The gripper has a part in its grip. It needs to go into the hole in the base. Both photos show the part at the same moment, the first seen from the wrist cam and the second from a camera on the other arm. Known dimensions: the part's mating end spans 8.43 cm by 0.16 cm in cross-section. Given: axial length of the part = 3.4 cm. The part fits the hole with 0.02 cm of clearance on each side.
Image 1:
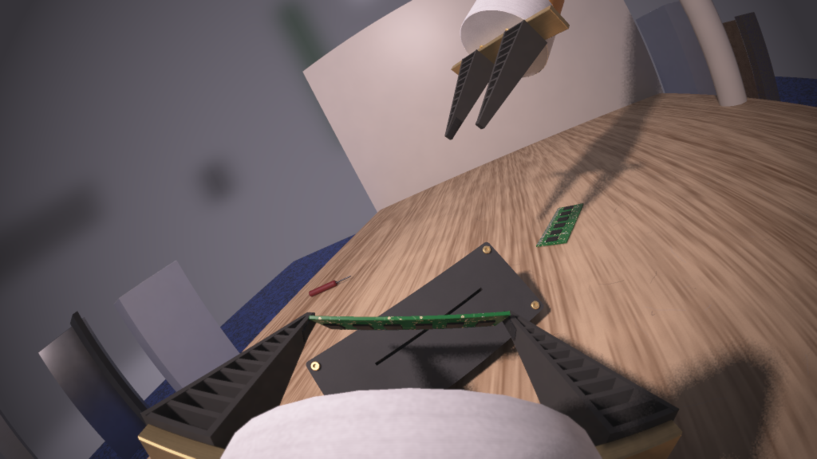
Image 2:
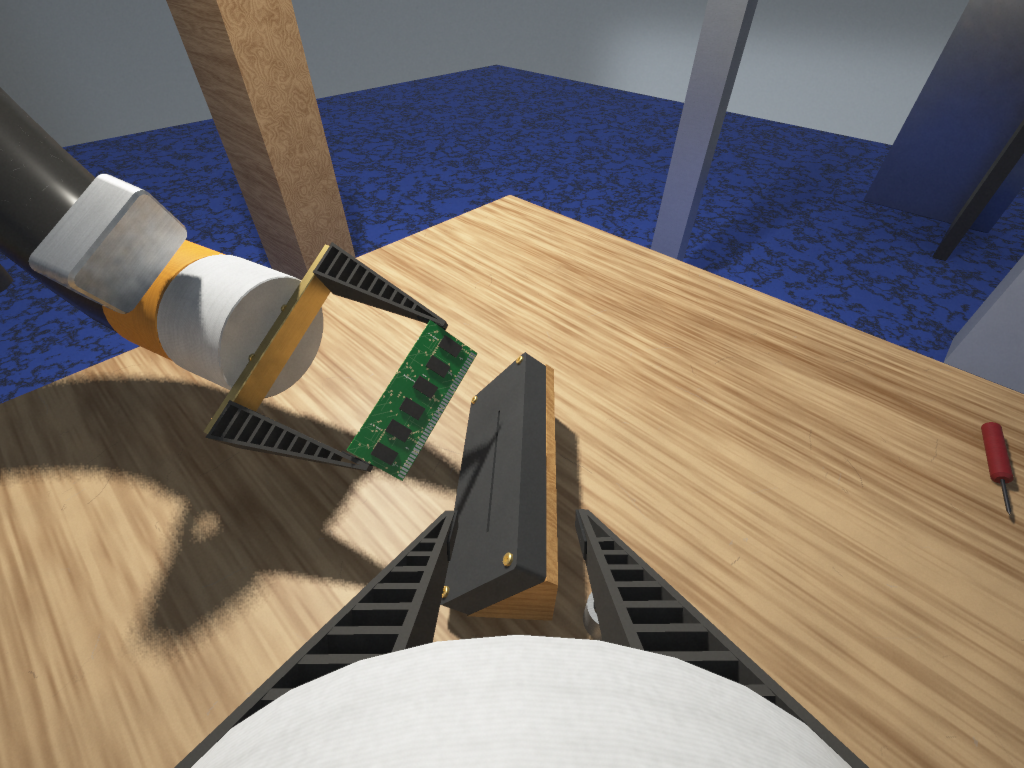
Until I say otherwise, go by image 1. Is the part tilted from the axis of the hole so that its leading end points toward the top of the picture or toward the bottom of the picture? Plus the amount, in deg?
Up, 5 degrees

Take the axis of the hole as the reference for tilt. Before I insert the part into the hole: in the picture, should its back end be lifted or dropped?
Lifted

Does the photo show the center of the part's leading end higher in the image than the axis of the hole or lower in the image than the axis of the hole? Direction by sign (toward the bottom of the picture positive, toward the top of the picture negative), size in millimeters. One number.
9

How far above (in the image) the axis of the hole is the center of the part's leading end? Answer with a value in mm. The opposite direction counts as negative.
-9

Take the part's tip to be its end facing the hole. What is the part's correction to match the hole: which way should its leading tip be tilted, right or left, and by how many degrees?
Left, 4 degrees

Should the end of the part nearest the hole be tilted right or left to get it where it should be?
left

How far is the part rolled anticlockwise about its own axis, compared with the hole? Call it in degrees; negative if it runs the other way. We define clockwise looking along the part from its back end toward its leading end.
-35

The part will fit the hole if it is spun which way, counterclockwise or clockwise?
counterclockwise
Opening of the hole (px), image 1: (431, 326)
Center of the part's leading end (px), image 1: (412, 328)
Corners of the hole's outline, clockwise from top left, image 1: (376, 361), (479, 288), (481, 290), (378, 364)
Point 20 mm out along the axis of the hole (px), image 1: (433, 318)
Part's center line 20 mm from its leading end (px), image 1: (409, 322)
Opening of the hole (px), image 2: (494, 464)
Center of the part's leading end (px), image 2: (441, 414)
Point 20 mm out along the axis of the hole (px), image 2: (465, 449)
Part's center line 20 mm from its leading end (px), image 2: (411, 395)
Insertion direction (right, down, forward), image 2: [0.77, 0.49, 0.42]
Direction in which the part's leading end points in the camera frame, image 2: [0.78, 0.54, 0.33]
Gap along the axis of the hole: 39 mm
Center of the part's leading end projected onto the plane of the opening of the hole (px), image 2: (495, 443)
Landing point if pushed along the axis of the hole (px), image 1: (412, 340)

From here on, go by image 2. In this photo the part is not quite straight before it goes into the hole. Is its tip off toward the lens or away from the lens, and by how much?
Toward the lens, 5°

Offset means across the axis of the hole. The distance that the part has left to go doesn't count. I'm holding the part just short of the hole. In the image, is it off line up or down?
up

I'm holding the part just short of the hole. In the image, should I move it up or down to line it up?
down
